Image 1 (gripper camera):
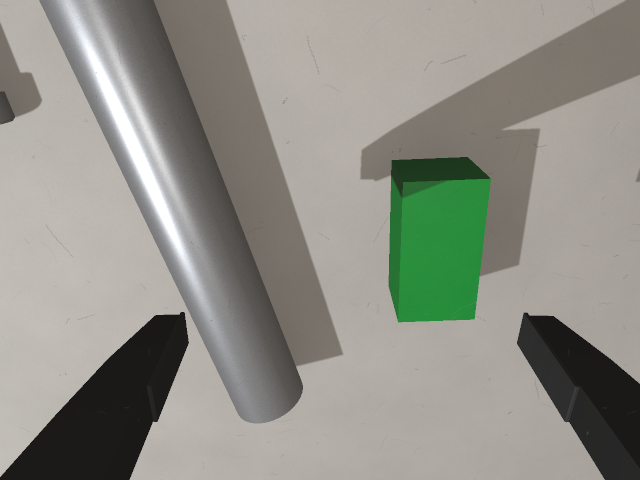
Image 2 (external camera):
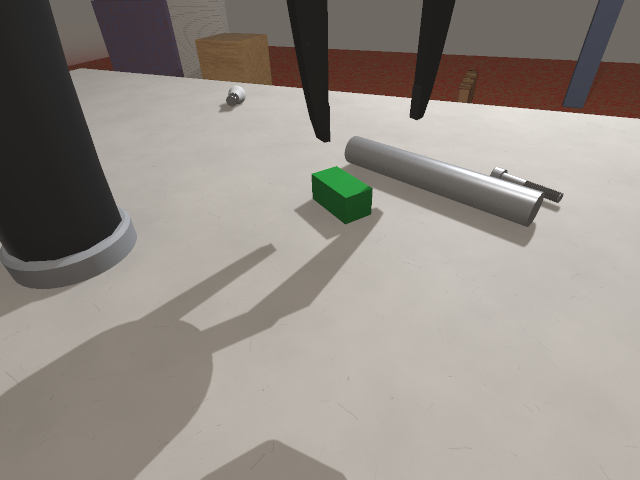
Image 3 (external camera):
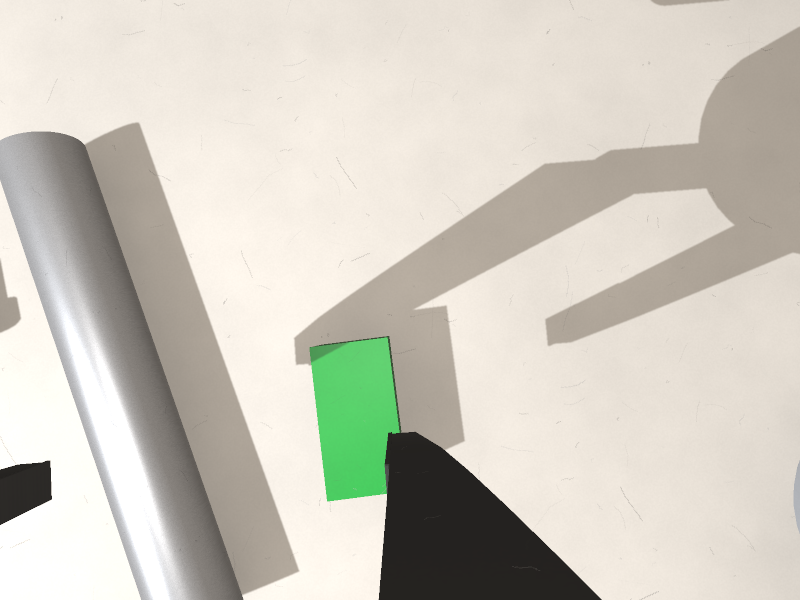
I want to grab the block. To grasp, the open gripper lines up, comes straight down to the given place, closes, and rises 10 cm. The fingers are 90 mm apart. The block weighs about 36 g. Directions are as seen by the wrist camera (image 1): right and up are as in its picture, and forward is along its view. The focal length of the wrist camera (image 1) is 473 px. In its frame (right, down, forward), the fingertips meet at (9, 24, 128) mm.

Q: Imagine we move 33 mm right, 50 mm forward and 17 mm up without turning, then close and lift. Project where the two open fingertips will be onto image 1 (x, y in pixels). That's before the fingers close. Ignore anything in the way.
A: (312, 256) and (550, 256)

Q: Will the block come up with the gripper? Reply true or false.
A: true

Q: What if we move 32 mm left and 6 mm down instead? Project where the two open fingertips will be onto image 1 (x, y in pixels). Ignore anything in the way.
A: (69, 350) and (402, 350)
